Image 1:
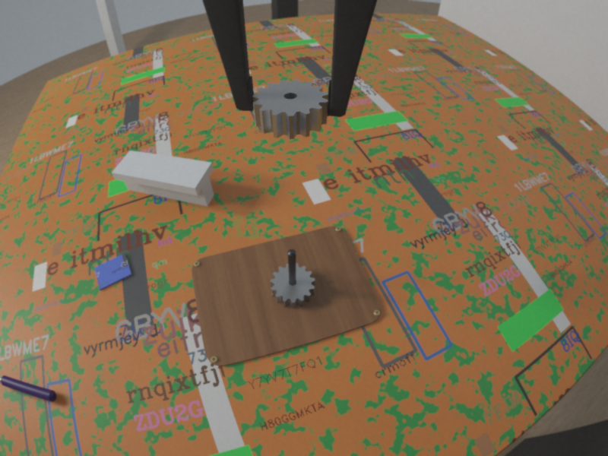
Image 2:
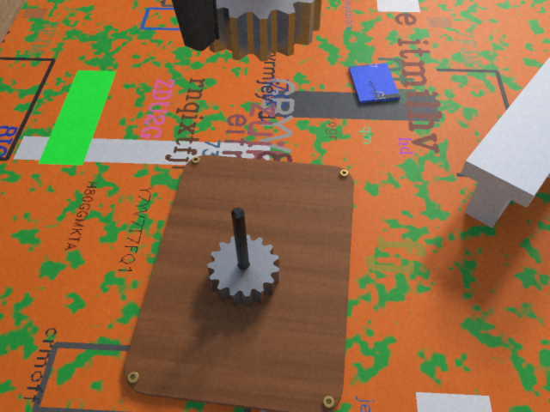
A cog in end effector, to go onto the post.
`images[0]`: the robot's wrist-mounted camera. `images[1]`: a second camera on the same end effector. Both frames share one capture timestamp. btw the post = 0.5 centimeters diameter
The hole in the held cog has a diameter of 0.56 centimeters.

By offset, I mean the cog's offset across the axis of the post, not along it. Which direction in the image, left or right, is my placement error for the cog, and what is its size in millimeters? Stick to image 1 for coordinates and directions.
Right, 0.8 mm
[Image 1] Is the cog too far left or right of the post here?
right
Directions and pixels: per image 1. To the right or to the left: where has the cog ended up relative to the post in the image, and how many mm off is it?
To the right, 0.8 mm
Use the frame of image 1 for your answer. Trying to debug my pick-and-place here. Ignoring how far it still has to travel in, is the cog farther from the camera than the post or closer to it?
Farther
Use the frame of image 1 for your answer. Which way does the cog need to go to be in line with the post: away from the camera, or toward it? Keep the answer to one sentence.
It needs to go toward the camera.
